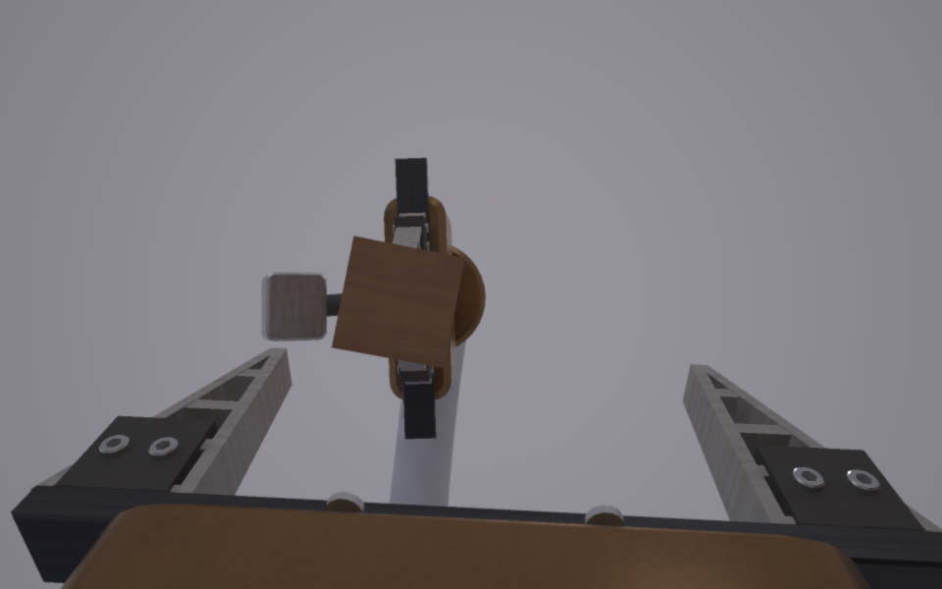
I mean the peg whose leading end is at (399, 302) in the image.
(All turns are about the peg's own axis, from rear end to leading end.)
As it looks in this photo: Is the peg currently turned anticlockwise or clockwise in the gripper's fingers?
clockwise
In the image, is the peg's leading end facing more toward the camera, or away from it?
toward
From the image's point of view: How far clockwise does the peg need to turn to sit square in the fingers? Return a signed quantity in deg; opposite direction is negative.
-13
